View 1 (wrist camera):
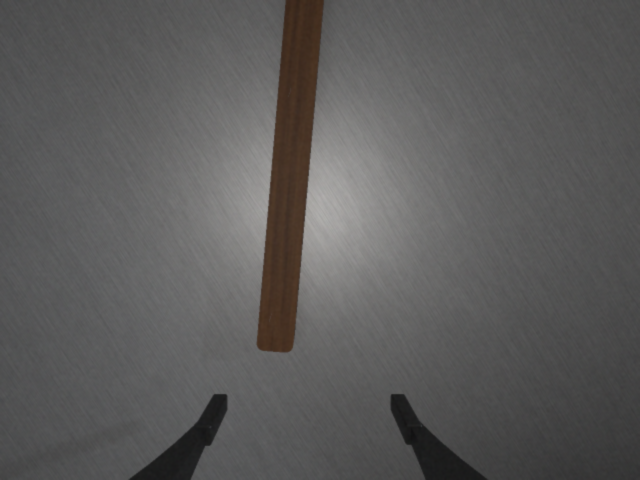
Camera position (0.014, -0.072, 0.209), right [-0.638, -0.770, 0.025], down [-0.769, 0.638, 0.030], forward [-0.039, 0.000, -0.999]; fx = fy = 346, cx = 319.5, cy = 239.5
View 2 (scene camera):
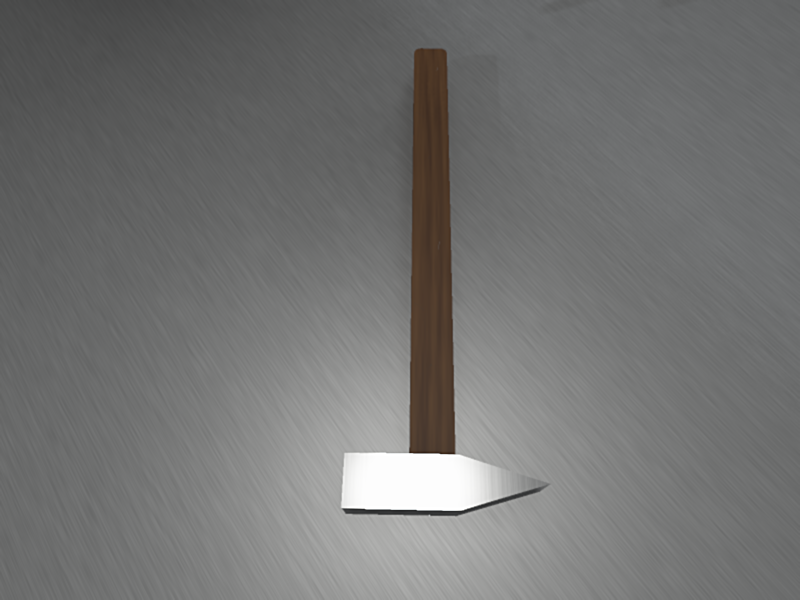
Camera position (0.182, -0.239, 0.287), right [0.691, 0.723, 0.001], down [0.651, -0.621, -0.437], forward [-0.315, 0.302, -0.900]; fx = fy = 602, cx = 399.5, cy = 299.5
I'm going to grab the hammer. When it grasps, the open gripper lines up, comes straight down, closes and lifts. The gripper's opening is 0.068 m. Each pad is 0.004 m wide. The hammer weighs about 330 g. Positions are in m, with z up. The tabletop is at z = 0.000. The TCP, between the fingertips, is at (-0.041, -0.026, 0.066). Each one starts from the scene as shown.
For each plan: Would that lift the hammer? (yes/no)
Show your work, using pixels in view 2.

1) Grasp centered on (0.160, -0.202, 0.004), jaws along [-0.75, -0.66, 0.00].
Open fingertips: (349, 483) and (499, 497)
Their height above the table: 0.004 m
Way in: a finger hits the hammer at (518, 485).
Answer: no

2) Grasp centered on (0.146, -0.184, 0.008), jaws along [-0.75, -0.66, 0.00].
Open fingertips: (356, 432) and (502, 445)
Their height above the table: 0.008 m
Way in: clear.
The fingers overlap it by 0.009 m from their tips.
Width at the pads: 0.020 m
Once gripped, the pads press on it head-on.
Weight: about 330 g
Center of mass: (426, 436), 0.002 m horizontally from the middle of where it's gripped
The pads can hold that.
Answer: yes

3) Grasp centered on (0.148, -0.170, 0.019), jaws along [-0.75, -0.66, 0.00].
Open fingertips: (381, 409) and (531, 423)
Their height above the table: 0.019 m
Way in: clear.
Between the pads: nothing. They close 0.002 m short of it.
Answer: no
